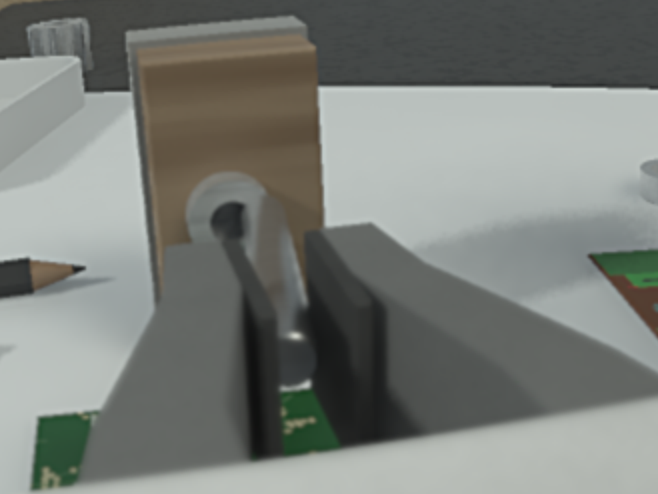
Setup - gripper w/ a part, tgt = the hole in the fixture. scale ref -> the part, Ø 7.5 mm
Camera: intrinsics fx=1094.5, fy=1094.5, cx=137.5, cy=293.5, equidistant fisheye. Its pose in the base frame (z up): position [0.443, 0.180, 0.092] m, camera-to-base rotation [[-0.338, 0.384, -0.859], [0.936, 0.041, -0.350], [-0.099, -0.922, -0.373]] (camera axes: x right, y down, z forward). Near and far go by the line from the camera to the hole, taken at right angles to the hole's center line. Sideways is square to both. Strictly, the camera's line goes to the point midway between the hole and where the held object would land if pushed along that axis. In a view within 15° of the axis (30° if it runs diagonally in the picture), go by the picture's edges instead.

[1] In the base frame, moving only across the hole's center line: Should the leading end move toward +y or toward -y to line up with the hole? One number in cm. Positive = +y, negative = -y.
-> -0.5
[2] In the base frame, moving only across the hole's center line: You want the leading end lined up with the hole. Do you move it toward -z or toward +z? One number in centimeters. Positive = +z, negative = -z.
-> -0.1
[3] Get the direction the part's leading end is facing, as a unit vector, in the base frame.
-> [-0.96, -0.29, 0.00]
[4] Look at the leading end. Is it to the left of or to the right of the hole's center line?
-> right
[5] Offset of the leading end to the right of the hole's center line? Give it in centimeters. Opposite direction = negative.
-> 0.5
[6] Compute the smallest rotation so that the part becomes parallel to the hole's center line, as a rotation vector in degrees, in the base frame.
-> [0, 0, 5]
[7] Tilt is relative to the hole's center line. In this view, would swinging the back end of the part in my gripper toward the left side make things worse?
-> Yes
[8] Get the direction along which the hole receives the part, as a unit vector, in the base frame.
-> [-0.92, -0.38, 0.00]
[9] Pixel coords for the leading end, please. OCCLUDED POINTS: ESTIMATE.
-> [263, 215]
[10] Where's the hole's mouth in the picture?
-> [232, 222]
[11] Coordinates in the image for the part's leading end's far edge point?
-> [271, 233]
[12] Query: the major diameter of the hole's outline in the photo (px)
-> 46
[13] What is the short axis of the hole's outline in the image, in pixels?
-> 43
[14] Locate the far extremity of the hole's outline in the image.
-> [241, 242]
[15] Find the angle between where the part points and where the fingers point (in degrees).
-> 8
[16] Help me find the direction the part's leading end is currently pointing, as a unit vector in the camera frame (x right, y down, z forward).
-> [0.05, -0.38, 0.92]
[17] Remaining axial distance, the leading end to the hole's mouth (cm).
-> 0.0 cm
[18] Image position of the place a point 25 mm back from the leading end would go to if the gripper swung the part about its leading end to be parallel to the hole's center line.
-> [288, 265]
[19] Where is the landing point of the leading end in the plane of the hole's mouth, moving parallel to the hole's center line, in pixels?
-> [263, 214]
